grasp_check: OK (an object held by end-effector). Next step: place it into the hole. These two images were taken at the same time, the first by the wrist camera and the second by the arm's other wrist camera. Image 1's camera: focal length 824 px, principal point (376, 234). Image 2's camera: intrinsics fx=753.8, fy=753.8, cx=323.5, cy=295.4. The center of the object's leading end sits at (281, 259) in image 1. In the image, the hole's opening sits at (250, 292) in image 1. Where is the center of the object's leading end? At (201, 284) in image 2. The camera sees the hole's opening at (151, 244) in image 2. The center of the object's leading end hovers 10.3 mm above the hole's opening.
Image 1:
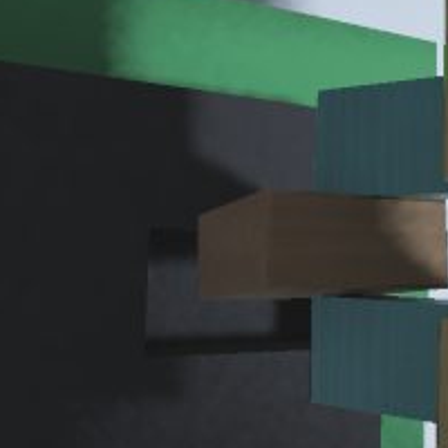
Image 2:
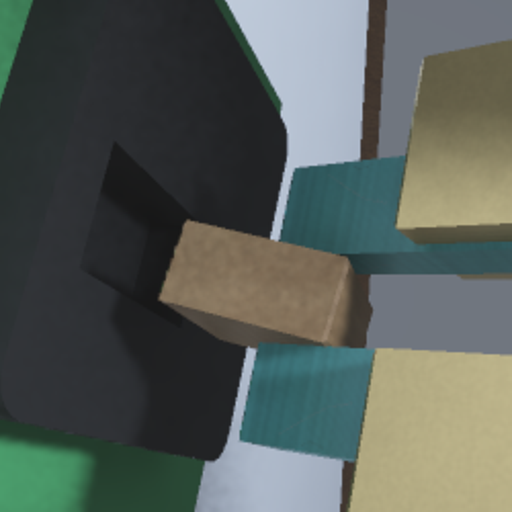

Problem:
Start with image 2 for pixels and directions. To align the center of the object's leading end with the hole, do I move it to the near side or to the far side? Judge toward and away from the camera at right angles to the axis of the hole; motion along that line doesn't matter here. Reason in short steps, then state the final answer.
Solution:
Image 2: leading end at (201, 284), hole at (151, 244)
Image 1: leading end at (281, 259), hole at (250, 292)
Let g be the gap along the axis, d the offset away from image 2's camera, and s the offset downward in image 2
s ≈ 5.4 mm
In image 2 it looks 8.2 mm out along the axis: 0.87 g + 0.49 d - 0.01 s = 8.2
In image 1 it looks 3.9 mm out along the axis: 0.44 g - 0.83 d - 0.35 s = 3.9
Solving: g = 10.3 mm, d = -1.5 mm
Answer: Far side

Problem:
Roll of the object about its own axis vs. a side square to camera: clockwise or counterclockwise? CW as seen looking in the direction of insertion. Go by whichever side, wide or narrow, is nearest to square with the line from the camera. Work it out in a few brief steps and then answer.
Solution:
Across its leading end, its midline runs from (190, 317) to (212, 252)
Square to the camera, that would run from (192, 318) to (210, 250)
So it's rolled about 11° clockwise
Answer: Clockwise

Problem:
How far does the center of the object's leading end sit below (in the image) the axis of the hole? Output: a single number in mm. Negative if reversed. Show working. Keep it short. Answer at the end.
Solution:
Leading end at (201, 284), hole at (151, 244)
Gap along the axis ≈ 10.3 mm
Pushed straight in, it lands at (142, 277)
Its miss has a component of 33.7 px toward the bottom of the picture
Scale that way ≈ 6.27 px/mm
Offset = 33.7 / 6.27 = 5.4 mm
Answer: 5.4

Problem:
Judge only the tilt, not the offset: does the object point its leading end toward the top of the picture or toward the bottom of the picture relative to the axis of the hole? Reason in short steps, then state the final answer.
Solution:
Leading end at (201, 284)
20 mm back along its center line: (323, 315)
If it were straight, that would be at (325, 298)
The difference has a component of 17.0 px toward the bottom of the picture
At about 6.75 px/mm, that's 17.0 / 6.75 = 2.5 mm
Its tail end leans asin(2.5 / 20) = 7° that way, so its leading end points toward the top of the picture
Answer: Up
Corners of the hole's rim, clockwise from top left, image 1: (149, 227), (341, 235), (337, 348), (144, 357)
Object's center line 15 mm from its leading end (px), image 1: (328, 248)
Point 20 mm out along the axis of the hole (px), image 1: (312, 300)
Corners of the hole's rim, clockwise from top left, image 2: (114, 140), (204, 227), (180, 328), (79, 268)
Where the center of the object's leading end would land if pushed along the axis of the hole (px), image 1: (251, 257)

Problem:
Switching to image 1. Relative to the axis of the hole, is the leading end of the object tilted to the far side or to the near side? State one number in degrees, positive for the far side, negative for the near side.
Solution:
4

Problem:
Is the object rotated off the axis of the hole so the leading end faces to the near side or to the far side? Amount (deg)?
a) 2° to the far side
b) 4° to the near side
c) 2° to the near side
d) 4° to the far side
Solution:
d
